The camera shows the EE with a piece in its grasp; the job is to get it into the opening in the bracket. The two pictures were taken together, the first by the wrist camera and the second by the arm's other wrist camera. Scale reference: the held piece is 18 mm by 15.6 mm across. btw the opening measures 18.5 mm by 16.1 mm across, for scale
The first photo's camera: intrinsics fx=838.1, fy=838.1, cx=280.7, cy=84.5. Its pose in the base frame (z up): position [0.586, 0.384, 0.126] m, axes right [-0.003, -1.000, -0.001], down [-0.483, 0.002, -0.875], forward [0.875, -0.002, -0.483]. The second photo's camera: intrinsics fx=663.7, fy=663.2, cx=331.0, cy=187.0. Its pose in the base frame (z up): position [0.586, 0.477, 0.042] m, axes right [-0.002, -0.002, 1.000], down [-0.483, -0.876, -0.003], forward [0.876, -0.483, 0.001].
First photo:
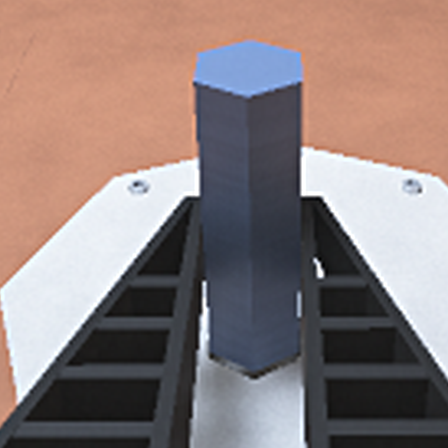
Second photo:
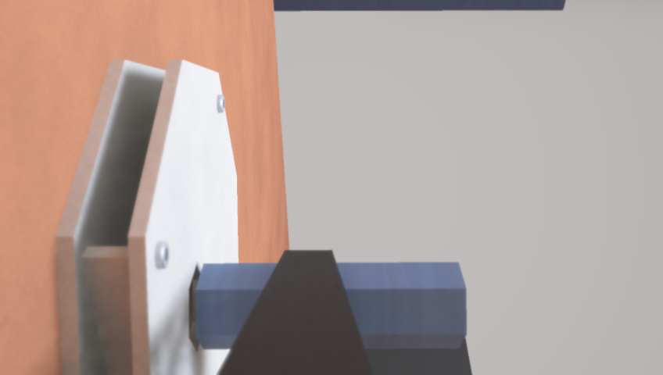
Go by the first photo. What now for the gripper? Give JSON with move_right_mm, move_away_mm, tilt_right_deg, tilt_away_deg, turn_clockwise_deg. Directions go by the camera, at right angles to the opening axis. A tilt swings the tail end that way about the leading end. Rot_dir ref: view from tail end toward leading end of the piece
{"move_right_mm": 0.1, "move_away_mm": 0.0, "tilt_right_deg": 0, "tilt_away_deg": 0, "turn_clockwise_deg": 0}
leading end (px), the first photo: (255, 332)
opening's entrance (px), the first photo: (255, 337)
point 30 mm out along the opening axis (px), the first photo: (252, 202)
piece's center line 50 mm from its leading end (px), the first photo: (249, 87)
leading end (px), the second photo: (203, 306)
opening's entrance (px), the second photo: (197, 306)
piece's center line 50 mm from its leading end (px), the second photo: (442, 305)
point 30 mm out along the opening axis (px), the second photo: (340, 306)
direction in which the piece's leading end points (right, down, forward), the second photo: [-1.00, 0.00, 0.00]
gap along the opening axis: 1 mm
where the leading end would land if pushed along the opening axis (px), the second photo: (197, 306)
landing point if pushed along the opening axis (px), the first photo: (255, 337)
